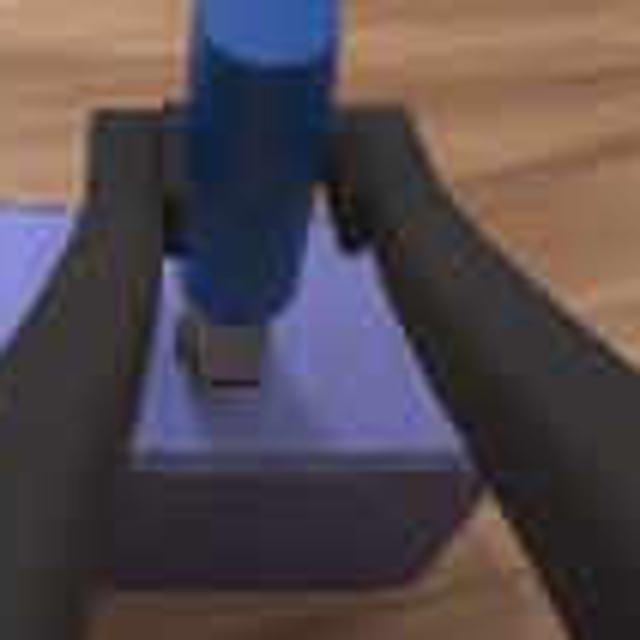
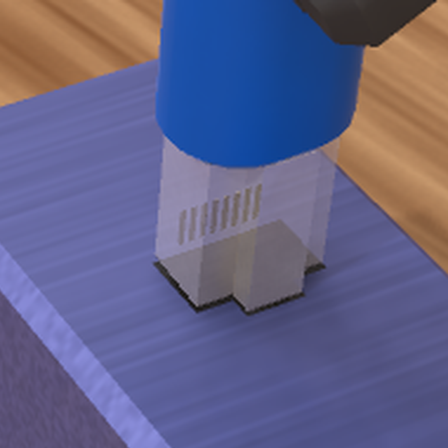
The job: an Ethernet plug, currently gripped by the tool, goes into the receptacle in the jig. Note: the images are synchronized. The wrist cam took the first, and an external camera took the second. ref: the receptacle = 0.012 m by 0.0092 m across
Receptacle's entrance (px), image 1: [228, 337]
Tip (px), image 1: [228, 333]
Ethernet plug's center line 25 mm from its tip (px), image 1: [244, 206]
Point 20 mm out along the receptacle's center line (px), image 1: [256, 241]
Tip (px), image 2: [238, 260]
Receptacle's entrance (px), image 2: [239, 265]
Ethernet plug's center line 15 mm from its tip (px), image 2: [254, 113]
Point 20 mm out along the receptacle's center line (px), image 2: [253, 54]
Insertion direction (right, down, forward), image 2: [-0.01, 0.71, 0.71]
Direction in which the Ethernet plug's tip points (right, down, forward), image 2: [-0.03, 0.65, 0.76]
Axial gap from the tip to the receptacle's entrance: 0.5 mm
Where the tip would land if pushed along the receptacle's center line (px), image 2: [238, 266]
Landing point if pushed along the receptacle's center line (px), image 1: [227, 335]
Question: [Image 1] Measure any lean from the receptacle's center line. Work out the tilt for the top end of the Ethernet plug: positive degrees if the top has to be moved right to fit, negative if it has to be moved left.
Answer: +4.3°
